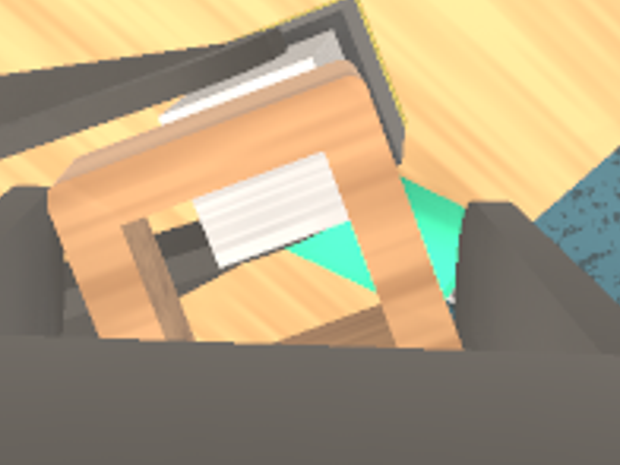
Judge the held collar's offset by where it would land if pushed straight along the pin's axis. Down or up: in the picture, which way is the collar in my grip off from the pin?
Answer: down
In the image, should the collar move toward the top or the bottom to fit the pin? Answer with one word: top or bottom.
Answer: top
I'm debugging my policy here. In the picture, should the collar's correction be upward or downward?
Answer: Upward
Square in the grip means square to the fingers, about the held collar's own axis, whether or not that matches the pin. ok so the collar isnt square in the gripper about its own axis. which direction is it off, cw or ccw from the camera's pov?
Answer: ccw
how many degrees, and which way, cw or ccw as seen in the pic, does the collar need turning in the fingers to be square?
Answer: 22° cw
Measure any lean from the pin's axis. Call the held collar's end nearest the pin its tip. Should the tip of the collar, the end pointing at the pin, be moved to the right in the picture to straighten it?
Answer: Yes
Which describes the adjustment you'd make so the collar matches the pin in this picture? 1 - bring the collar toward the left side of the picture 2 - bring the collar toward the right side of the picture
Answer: 1
